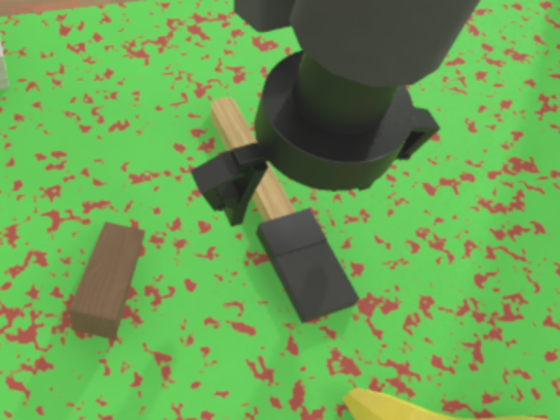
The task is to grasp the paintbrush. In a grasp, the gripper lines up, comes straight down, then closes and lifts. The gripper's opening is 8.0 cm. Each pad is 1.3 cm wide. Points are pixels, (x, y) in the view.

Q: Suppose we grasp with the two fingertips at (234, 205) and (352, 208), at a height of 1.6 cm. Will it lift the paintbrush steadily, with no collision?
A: No.
